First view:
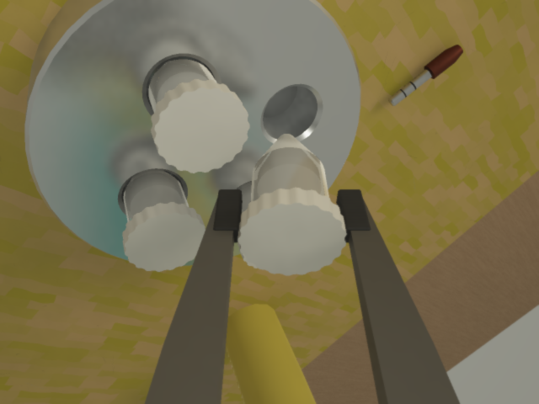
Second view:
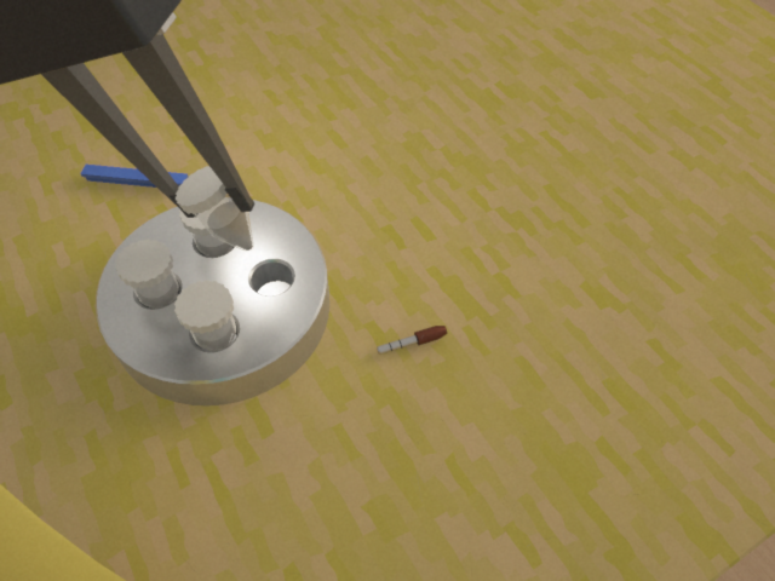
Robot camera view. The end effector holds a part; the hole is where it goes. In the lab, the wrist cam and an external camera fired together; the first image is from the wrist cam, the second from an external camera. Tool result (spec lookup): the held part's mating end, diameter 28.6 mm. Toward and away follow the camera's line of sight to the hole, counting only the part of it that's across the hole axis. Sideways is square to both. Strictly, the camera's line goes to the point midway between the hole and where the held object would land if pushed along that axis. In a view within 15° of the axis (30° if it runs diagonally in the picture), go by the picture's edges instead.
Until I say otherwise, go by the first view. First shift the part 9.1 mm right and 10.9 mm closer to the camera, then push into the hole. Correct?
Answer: Not yet. That move goes the wrong way. Tilt the part's tail end 18° right and 13° farther from the camera, pivoting on its leading end. Shift the part 9.1 mm right and 10.9 mm farther from the camera. Then slide it straight in.
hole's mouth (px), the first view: [292, 116]
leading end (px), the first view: [286, 140]
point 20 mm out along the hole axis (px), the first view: [310, 137]
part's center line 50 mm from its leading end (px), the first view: [290, 221]
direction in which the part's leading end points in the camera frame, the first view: [0.00, -0.68, 0.74]
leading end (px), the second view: [249, 248]
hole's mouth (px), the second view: [271, 276]
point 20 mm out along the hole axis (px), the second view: [267, 259]
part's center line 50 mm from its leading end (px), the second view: [209, 196]
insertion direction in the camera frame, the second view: [-0.01, 0.56, 0.83]
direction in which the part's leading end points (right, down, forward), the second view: [0.35, 0.60, 0.72]
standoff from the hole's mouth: 23.8 mm
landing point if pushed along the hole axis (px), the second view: [255, 269]
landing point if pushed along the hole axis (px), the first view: [266, 114]
